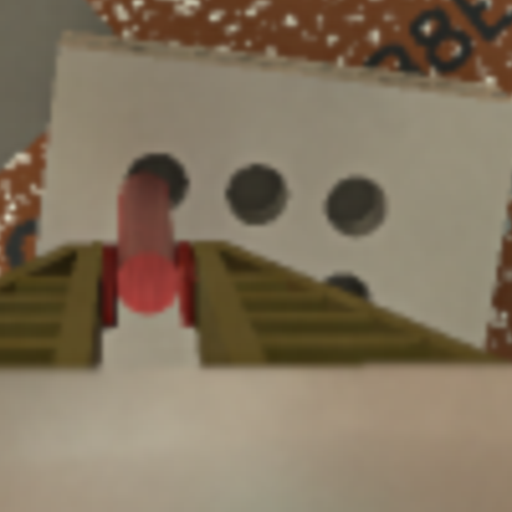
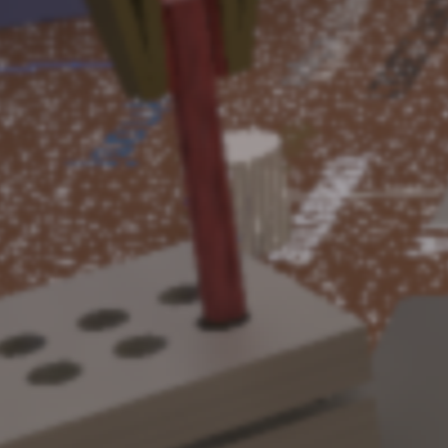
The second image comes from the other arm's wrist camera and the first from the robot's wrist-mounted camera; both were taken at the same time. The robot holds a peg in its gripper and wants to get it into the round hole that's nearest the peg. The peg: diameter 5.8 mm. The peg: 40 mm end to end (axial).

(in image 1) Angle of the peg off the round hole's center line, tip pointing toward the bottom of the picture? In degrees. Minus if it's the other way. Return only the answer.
0
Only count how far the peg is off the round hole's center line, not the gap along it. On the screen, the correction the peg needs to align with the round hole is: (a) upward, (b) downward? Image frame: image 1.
(a) upward
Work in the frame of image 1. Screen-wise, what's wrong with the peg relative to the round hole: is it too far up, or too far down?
It's too far down on the screen.
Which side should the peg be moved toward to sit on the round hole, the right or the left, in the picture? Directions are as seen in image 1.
right
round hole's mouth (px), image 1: (157, 183)
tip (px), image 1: (144, 196)
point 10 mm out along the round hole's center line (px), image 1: (158, 200)
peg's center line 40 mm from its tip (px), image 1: (148, 282)
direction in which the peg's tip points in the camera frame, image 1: [-0.04, -0.26, 0.97]
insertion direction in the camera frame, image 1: [-0.05, -0.26, 0.96]
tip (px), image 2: (225, 312)
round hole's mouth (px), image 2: (222, 320)
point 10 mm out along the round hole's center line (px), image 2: (211, 245)
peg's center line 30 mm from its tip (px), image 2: (192, 81)
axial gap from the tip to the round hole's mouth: 0.2 mm
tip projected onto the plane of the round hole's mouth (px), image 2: (225, 313)
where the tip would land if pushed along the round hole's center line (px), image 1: (144, 196)
